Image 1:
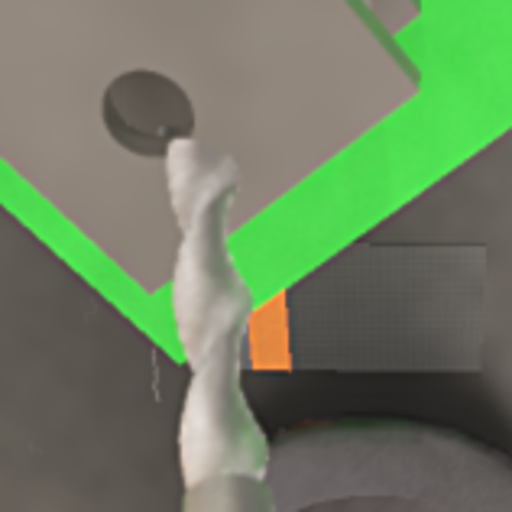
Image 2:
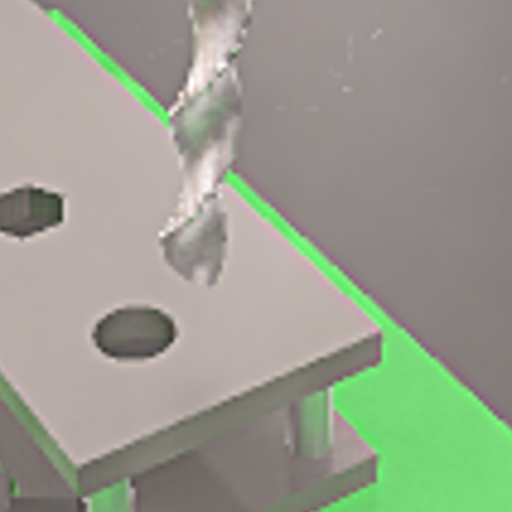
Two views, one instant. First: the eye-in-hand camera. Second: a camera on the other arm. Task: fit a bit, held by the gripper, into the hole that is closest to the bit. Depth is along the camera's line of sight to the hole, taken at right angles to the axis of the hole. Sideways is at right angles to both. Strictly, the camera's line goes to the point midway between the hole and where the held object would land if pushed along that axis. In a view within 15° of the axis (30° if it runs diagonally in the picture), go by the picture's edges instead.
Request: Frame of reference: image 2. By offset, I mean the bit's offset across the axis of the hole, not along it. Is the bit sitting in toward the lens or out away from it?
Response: in

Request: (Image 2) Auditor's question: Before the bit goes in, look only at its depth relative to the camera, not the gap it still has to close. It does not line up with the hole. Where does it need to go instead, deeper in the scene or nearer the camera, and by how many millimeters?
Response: Deeper in the scene, 1.0 mm

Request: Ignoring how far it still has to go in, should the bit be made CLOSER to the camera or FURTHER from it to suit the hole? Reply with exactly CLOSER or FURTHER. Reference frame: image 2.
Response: FURTHER

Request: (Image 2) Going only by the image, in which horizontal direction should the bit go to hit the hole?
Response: Leftward

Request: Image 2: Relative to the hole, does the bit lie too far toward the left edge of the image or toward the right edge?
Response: It lies too far toward the right edge.

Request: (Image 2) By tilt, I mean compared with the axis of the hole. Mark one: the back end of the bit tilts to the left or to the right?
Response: right

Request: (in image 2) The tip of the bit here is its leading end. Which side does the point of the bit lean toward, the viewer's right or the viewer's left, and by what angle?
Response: The viewer's left, 6°

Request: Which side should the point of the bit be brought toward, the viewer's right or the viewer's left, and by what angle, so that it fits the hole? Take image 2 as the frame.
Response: The viewer's right, 6°

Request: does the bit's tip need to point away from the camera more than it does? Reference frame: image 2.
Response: no

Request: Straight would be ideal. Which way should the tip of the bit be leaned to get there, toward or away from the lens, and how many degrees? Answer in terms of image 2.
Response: Toward the lens, 11°
